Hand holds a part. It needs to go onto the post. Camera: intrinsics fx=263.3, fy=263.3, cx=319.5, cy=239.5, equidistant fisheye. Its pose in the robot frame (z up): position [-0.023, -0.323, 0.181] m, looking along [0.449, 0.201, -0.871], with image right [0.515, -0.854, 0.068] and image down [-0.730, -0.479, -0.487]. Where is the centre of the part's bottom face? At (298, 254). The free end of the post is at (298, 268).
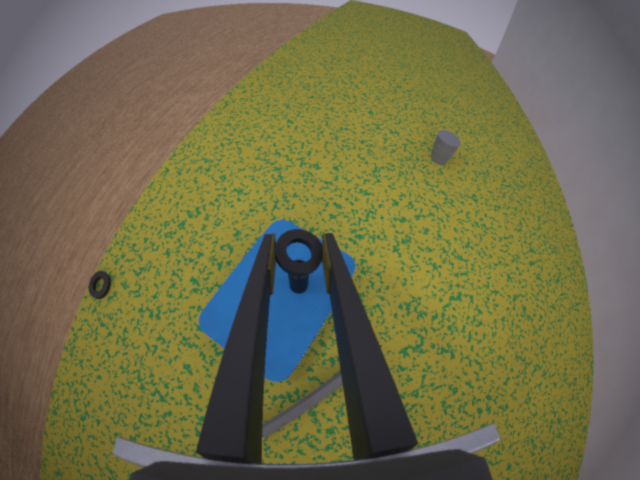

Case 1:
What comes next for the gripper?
Tilt the part's top 10° left, pivoting on its lower end. Shift the part 1.9 mm to the near side. Then slide it straight on.

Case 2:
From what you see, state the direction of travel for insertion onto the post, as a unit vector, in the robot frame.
[0.00, 0.00, -1.00]

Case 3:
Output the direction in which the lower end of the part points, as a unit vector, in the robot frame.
[-0.09, 0.14, -0.99]

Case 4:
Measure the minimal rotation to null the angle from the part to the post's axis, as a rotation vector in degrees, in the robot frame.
[-8, -5, 0]
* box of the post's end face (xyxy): [290, 260, 306, 276]
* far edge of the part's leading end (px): (298, 233)
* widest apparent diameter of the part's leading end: 48 px
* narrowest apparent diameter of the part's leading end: 42 px
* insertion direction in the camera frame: [-0.07, 0.49, 0.87]
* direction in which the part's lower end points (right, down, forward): [-0.23, 0.48, 0.85]
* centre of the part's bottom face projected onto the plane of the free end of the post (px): (298, 265)
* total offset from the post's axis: 1.9 mm
